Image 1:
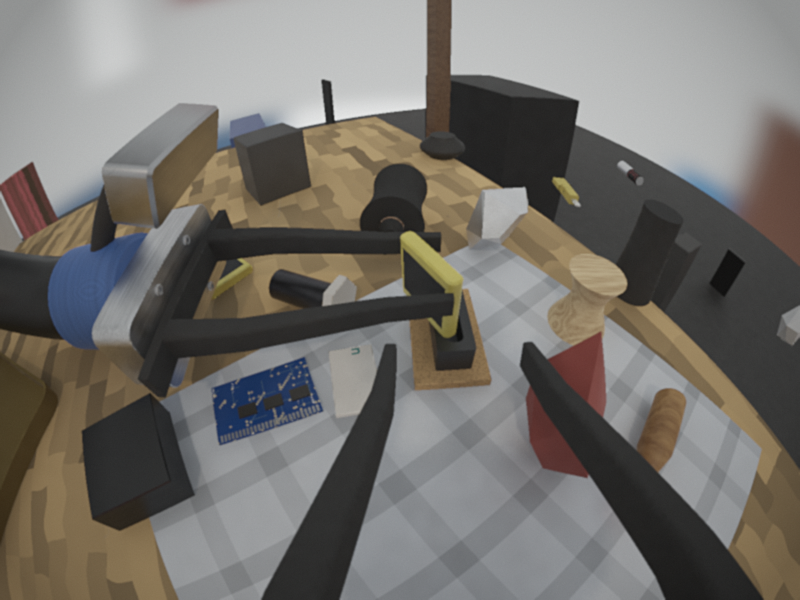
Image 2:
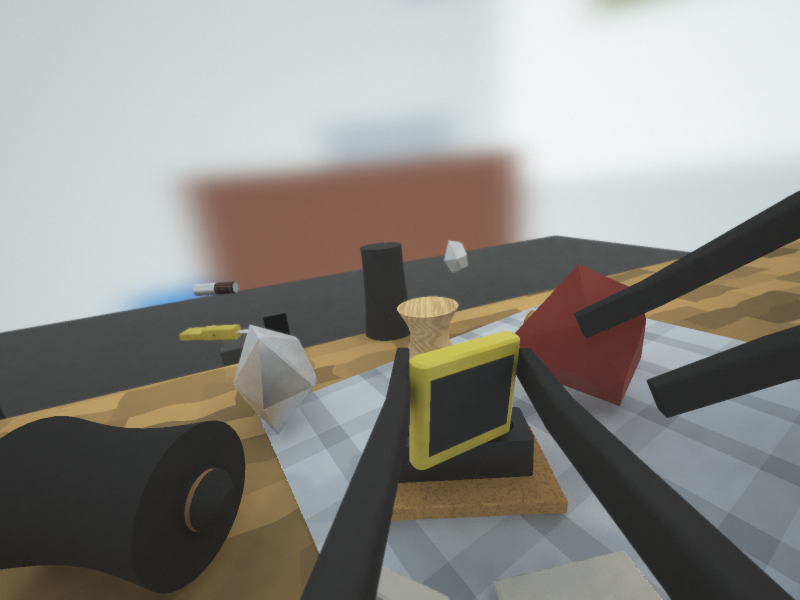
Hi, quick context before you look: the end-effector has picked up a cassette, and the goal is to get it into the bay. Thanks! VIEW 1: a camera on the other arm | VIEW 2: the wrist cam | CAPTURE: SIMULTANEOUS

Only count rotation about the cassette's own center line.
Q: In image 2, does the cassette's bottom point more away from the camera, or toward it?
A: away

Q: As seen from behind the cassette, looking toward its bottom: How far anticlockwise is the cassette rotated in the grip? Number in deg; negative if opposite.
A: 30

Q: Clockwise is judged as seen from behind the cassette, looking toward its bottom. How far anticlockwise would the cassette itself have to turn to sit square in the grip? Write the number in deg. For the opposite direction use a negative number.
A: -30

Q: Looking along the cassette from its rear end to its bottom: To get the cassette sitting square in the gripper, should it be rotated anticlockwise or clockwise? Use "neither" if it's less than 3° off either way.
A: clockwise

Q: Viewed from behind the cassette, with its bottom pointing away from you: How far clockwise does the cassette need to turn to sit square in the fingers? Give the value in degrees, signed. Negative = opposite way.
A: 30
